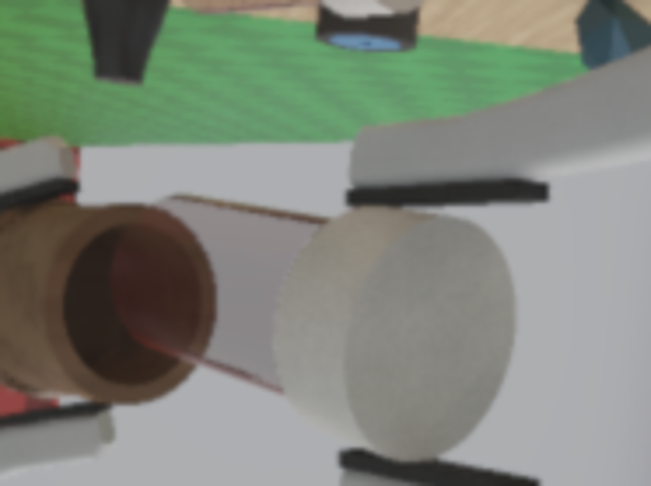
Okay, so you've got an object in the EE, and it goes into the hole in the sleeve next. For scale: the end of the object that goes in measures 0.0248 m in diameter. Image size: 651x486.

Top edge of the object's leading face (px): (185, 201)
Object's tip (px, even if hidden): (176, 272)
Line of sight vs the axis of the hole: 33°
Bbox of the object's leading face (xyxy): [114, 201, 233, 341]
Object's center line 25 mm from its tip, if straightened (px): (278, 275)
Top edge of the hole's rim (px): (139, 222)
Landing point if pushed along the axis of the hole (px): (136, 271)
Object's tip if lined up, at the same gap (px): (176, 307)
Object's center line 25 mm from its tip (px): (276, 298)
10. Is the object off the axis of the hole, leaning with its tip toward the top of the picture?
Yes
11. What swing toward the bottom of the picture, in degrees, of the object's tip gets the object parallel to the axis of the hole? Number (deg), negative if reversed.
8
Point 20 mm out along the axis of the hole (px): (207, 309)
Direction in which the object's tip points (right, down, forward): [-0.64, -0.16, 0.75]
